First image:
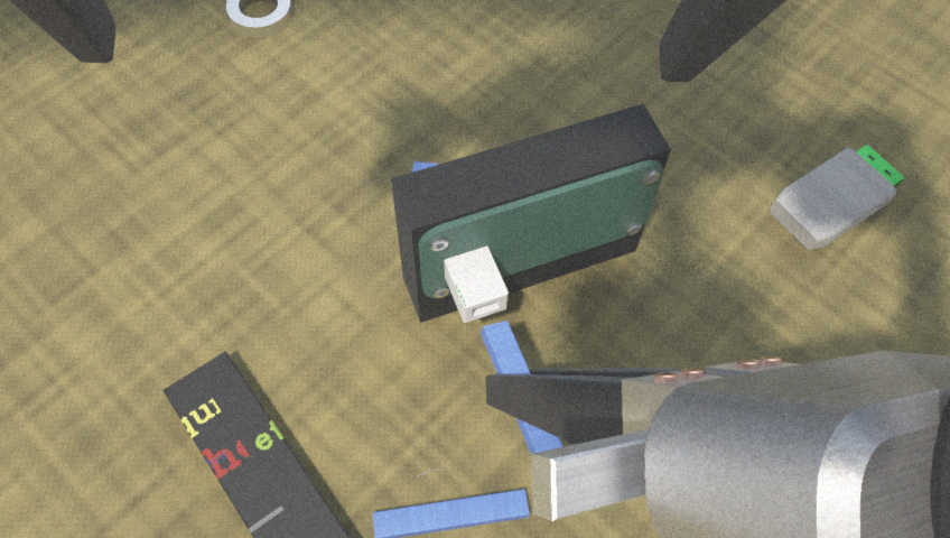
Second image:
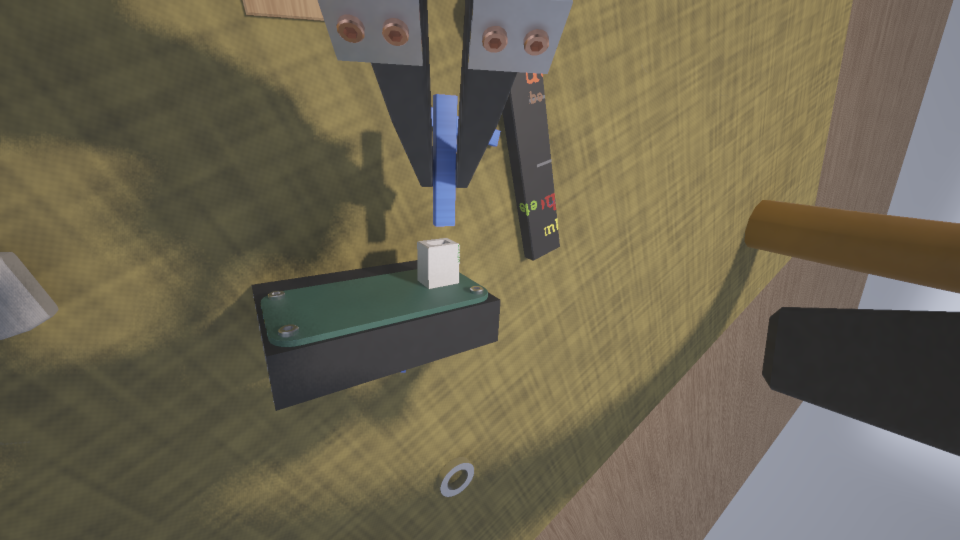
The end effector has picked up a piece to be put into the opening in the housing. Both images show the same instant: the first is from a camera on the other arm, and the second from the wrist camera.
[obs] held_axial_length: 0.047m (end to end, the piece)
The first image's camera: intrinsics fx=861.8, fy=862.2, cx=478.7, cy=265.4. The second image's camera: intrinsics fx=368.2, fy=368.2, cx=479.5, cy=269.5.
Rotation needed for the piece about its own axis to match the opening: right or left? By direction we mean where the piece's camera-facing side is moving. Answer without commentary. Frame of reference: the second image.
Right
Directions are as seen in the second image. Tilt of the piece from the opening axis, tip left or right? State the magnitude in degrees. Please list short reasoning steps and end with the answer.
Tip at (443, 224)
30 mm back along its center line: (444, 145)
If it were straight, that would be at (444, 145)
The difference has a component of 0.0 px left
At about 2.73 px/mm, that's 0.0 / 2.73 = 0.0 mm
Its rear end leans asin(0.0 / 30) = 0° that way
Answer: 0 degrees
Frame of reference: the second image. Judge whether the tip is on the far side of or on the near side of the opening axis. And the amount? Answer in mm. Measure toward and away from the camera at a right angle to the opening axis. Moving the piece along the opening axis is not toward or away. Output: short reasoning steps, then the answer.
The second image: tip at (443, 224), opening at (438, 242)
The first image: tip at (494, 327), opening at (486, 308)
Let g be the gap along the axis, d the offset away from the second image's camera, and s the offset to the right in the second image
s ≈ 2.1 mm
In the second image it looks 7.0 mm out along the axis: 0.96 g + 0.27 d = 7.0
In the first image it looks 0.0 mm across the axis (right is positive): -0.63 d - 0.77 s = 0.0
Solving: g = 8.0 mm, d = -2.6 mm
Answer: 2.6 mm to the near side
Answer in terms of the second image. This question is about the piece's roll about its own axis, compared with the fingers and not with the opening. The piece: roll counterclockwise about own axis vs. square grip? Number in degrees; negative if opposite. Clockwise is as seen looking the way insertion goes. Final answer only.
16
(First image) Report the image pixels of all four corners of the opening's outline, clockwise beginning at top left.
(472, 309), (500, 299), (499, 308), (472, 317)
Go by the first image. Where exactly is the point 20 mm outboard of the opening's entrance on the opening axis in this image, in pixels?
(511, 366)
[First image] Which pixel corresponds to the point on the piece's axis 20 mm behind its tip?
(519, 387)
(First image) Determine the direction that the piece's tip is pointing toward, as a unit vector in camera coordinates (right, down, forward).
[-0.36, -0.82, 0.45]
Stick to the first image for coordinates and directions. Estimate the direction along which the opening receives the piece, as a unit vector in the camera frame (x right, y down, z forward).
[-0.36, -0.82, 0.45]
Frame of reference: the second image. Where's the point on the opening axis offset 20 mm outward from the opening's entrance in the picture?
(438, 193)
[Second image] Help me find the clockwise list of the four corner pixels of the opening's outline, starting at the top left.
(425, 241), (444, 239), (451, 242), (431, 245)
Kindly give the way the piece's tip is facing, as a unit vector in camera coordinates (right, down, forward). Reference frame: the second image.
[-0.04, 0.94, 0.34]
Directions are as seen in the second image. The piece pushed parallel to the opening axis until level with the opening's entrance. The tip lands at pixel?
(443, 244)
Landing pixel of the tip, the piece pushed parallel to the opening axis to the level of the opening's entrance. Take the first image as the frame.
(484, 304)
